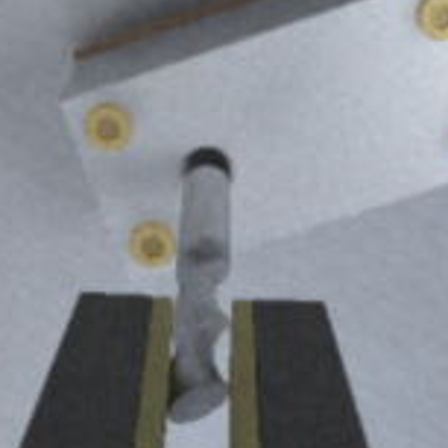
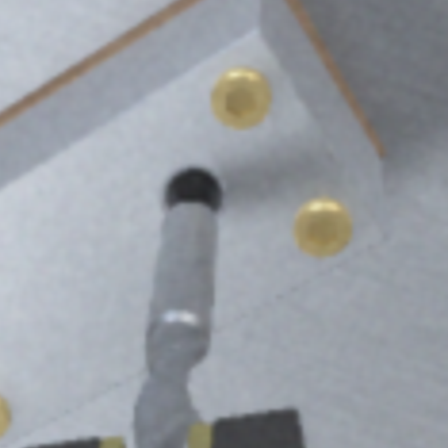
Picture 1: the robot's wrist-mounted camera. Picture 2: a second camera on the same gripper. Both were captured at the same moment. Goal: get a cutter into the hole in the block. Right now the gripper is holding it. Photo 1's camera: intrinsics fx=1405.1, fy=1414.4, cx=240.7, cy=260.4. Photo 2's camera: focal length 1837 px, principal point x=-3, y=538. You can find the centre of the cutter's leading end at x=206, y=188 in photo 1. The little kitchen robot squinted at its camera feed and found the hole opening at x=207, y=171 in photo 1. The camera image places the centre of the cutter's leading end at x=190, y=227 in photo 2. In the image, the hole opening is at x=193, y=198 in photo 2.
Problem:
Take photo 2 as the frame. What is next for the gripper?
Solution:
It's lined up and straight, so slide it straight in.
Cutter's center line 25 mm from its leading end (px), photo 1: x=204, y=251
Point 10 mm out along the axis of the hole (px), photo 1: x=206, y=192
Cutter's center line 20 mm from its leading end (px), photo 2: x=181, y=302
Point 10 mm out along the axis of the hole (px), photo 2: x=189, y=232
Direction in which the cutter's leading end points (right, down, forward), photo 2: [0.13, -0.53, 0.84]
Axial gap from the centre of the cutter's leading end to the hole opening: 0.0083 m
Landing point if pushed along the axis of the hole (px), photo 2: x=193, y=198
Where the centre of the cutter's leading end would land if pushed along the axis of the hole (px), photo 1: x=207, y=170
